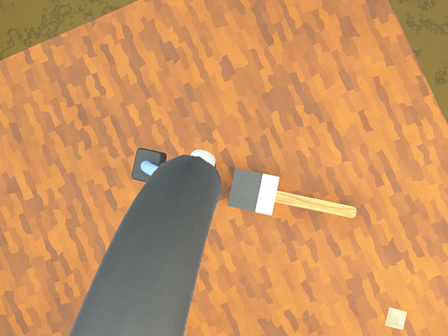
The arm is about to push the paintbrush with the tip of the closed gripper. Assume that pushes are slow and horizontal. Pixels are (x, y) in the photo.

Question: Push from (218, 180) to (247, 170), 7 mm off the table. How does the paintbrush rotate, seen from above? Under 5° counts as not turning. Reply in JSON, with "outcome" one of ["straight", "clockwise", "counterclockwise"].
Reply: {"outcome": "clockwise"}
